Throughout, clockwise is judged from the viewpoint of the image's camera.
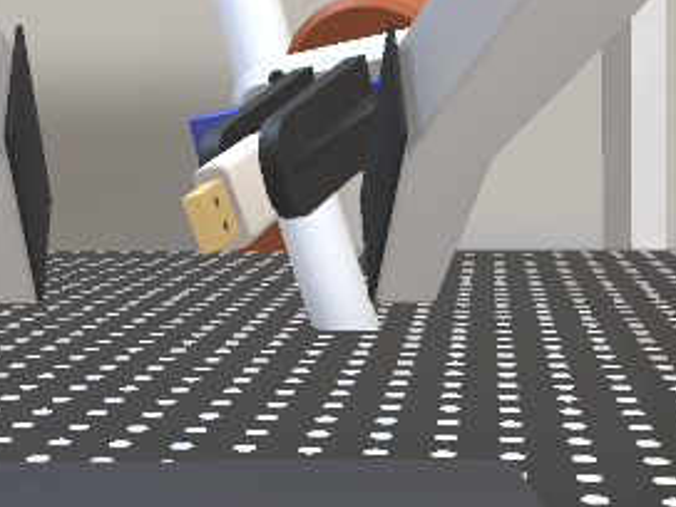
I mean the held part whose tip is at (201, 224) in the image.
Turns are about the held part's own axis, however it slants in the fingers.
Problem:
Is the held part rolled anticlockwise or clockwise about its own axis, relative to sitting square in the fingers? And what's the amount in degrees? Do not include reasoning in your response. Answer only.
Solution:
7° anticlockwise
